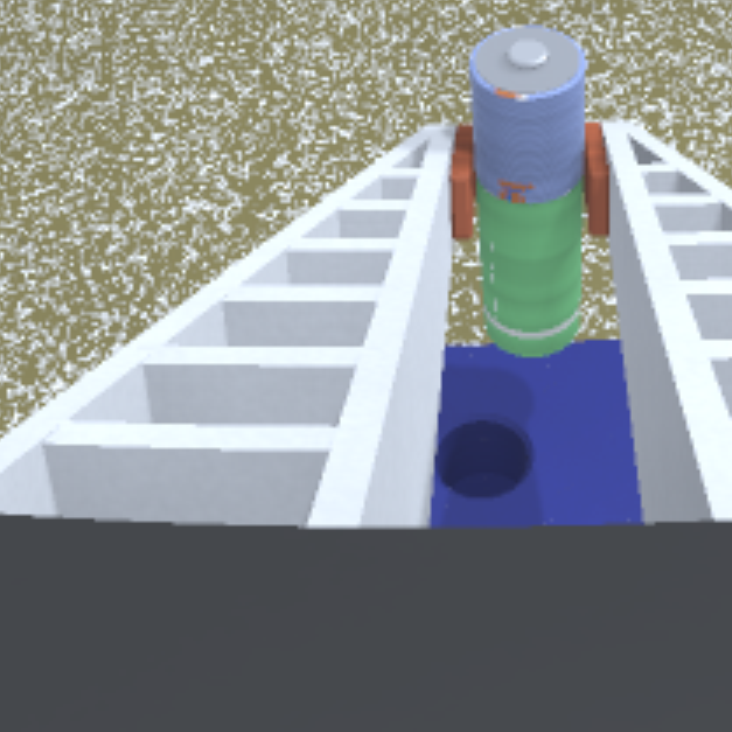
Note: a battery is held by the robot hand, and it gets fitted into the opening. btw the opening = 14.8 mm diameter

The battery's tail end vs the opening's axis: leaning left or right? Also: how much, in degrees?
0.0 deg
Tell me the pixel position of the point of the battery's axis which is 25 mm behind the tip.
[530, 203]
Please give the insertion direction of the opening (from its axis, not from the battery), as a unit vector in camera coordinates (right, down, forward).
[0.00, 0.74, 0.67]
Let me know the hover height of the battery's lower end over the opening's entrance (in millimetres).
22
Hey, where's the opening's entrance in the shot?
[481, 455]
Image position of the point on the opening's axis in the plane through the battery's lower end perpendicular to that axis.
[474, 372]
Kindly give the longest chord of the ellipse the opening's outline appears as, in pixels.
93
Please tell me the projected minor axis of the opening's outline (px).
77
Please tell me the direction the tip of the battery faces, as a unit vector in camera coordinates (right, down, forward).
[0.00, 0.74, 0.68]
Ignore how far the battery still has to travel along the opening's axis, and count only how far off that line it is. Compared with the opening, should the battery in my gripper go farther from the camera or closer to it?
It should go closer to the camera.
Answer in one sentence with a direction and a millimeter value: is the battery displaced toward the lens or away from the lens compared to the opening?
It is displaced 9 mm away from the lens.
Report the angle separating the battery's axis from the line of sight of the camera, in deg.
39.5
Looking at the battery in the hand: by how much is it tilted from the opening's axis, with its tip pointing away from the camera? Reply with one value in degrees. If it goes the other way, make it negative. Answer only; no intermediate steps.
0.3
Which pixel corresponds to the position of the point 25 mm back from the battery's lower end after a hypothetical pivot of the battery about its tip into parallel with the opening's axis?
[530, 202]
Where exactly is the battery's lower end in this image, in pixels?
[532, 321]
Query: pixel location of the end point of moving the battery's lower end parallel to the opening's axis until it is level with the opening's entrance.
[533, 405]
